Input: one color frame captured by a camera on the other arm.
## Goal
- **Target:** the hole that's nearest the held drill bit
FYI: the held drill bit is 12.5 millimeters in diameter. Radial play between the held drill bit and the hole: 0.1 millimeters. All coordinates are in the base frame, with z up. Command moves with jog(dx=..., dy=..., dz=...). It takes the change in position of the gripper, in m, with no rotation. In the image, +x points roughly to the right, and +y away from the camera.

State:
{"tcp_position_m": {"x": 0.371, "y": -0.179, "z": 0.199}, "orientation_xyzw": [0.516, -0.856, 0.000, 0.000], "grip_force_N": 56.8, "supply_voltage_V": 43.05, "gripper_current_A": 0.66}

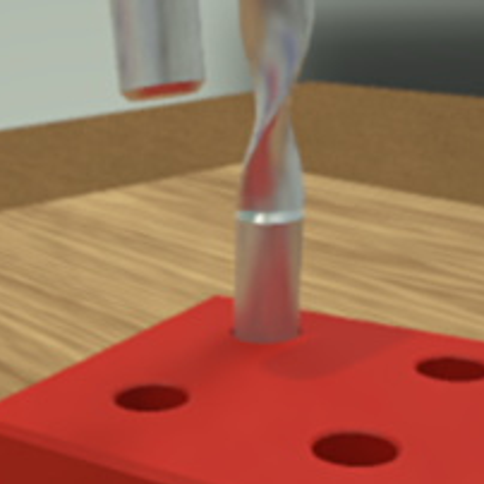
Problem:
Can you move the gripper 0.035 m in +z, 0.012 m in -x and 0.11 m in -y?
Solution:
jog(dx=-0.012, dy=-0.110, dz=0.035)

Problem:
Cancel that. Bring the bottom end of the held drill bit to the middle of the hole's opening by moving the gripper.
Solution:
jog(dx=-0.003, dy=0.000, dz=-0.046)

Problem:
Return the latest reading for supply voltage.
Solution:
43.05 V
